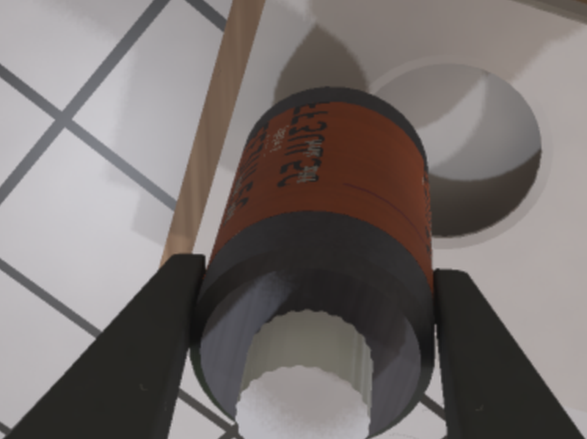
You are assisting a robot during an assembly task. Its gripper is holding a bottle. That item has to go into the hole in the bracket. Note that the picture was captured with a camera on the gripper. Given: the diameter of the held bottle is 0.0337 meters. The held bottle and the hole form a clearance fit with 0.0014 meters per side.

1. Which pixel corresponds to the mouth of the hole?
(445, 156)

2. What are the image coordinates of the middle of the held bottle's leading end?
(334, 168)

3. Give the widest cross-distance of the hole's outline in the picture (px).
192

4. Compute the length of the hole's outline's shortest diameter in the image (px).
174

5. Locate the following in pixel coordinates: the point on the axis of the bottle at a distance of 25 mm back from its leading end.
(325, 238)

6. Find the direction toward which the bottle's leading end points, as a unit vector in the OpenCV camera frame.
[0.07, -0.48, 0.87]

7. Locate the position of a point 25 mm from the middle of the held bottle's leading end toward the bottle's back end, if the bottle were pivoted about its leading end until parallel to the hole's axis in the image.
(326, 232)

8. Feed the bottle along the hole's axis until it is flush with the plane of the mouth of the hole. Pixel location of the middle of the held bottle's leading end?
(337, 143)

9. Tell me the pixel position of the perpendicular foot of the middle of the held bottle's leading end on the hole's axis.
(448, 182)

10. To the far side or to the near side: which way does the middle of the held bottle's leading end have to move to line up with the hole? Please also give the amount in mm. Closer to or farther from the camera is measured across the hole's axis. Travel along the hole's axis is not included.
2.5 mm to the far side

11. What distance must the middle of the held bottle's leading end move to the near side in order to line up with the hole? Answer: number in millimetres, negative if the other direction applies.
-2.5

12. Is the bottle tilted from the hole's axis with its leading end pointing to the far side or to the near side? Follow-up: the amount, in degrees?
2.2° to the near side

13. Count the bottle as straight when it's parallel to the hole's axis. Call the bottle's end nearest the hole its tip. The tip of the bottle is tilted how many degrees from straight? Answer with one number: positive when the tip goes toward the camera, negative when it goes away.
+2.2°

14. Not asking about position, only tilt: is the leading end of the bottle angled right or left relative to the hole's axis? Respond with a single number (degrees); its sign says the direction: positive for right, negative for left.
0.4

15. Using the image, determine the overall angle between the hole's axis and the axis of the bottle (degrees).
2.2
